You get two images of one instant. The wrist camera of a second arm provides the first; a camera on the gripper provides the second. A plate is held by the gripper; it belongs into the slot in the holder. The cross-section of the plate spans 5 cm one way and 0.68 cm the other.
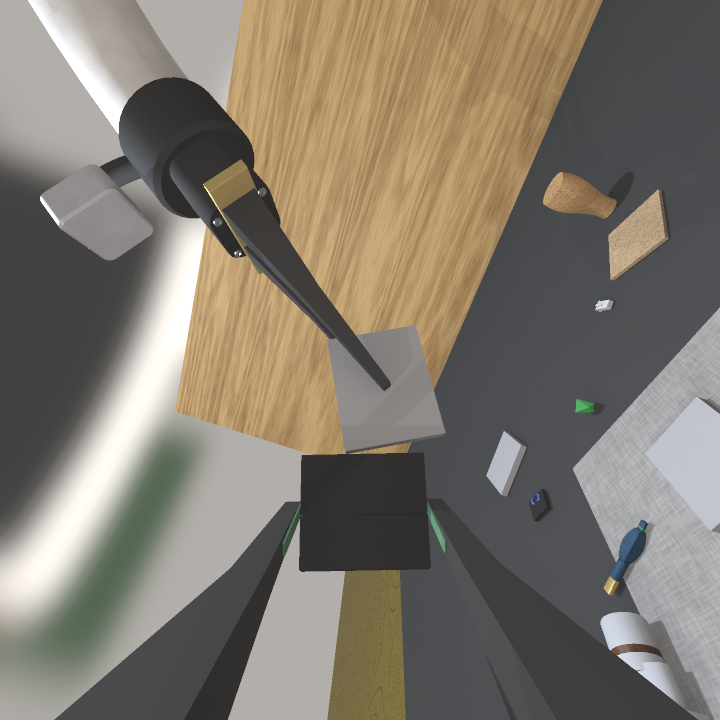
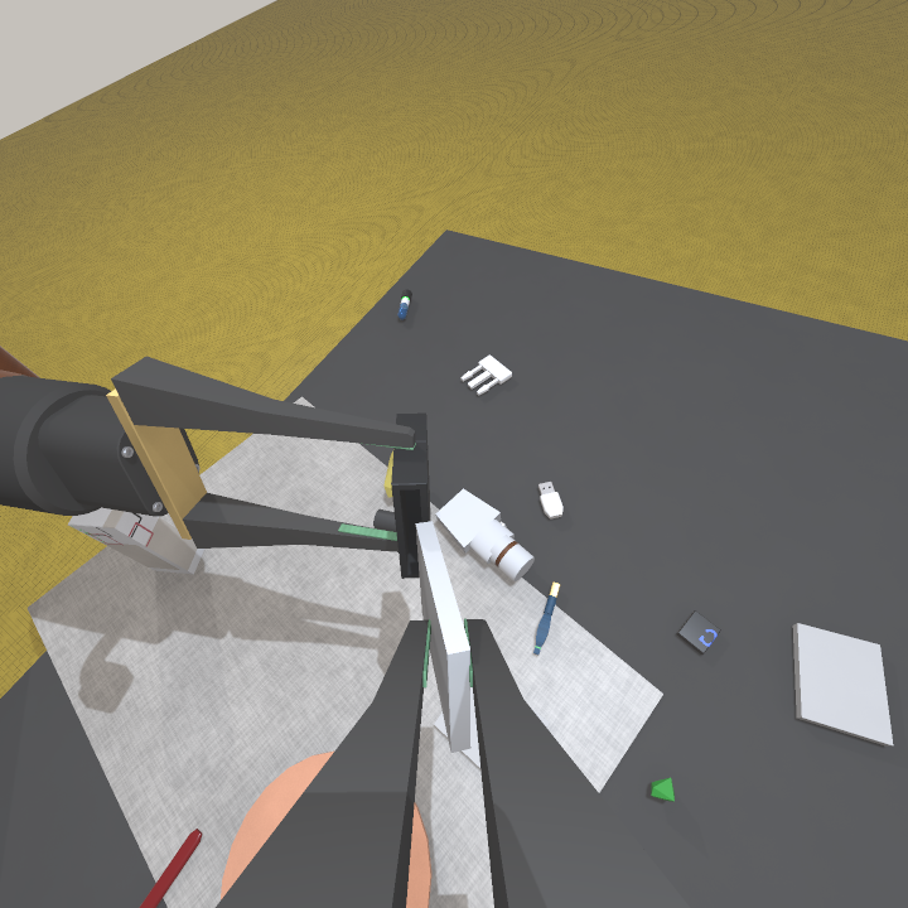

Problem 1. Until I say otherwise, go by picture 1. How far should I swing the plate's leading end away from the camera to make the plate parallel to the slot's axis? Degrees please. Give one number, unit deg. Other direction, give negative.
+9.1
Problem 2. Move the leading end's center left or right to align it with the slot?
Left
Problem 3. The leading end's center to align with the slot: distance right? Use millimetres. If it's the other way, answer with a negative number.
-16.1
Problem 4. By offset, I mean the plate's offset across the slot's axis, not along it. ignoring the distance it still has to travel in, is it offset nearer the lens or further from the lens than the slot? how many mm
further from the lens, 5.7 mm
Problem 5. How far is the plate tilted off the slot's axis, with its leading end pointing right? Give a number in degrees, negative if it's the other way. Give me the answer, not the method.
+9.5
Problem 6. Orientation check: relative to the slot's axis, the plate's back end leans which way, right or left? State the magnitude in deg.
Left, 9.5°
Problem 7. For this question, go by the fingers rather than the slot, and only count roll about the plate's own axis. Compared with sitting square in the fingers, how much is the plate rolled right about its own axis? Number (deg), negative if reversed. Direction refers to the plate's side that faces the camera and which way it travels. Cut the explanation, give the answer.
+1.1
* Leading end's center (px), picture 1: [395, 443]
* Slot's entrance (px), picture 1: [362, 453]
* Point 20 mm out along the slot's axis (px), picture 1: [361, 412]
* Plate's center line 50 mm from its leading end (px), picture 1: [375, 354]
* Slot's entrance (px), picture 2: [413, 535]
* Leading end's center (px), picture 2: [426, 569]
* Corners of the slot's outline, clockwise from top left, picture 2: [399, 490], [419, 489], [424, 574], [407, 574]
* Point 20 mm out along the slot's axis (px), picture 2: [412, 575]
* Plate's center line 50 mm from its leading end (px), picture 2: [451, 671]
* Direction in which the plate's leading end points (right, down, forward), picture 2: [-0.22, -0.47, 0.86]
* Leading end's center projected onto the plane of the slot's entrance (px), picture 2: [426, 560]
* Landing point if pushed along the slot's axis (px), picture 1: [395, 453]
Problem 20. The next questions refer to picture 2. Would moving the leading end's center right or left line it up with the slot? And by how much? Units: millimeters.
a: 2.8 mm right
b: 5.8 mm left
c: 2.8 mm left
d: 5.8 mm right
b
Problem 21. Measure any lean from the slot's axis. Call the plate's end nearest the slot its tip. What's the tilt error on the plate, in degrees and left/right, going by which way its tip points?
9.0° left
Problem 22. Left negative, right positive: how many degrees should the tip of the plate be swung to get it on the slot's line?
9.0°
